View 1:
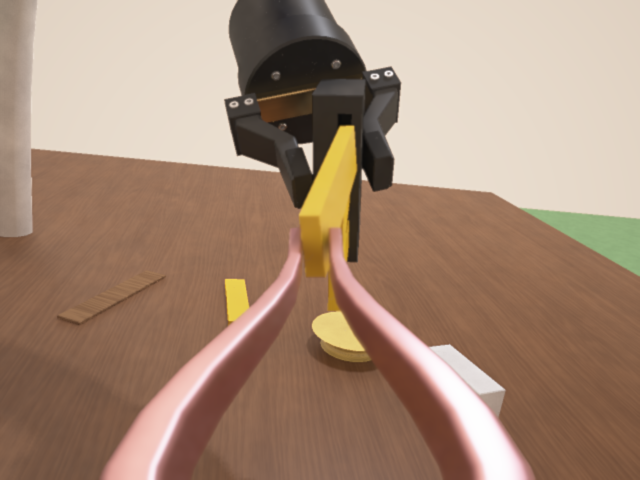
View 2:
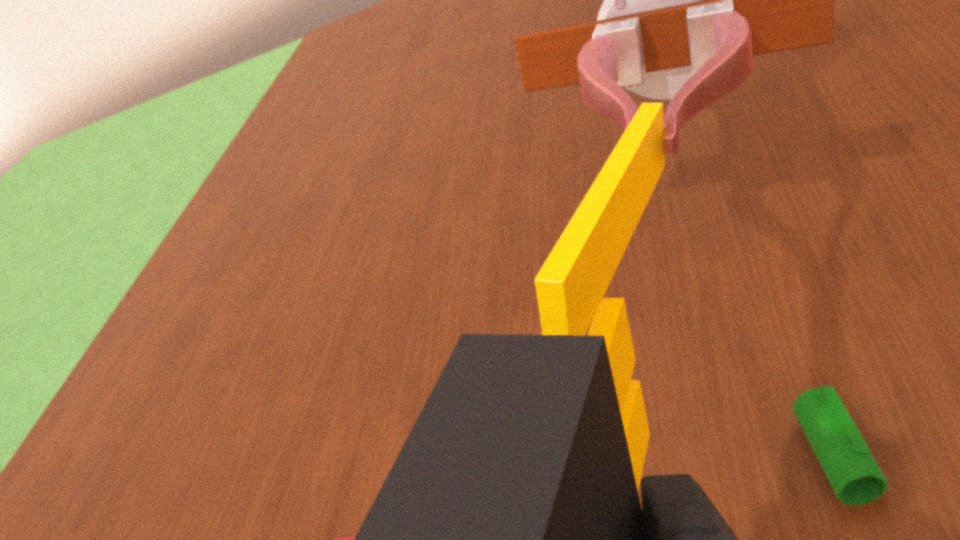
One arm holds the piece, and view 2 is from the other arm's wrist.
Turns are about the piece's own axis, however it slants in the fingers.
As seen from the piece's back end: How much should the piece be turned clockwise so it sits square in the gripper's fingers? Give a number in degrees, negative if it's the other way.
5
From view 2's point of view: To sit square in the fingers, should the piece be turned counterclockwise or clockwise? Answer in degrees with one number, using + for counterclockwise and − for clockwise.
5
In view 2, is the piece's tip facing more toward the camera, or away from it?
toward
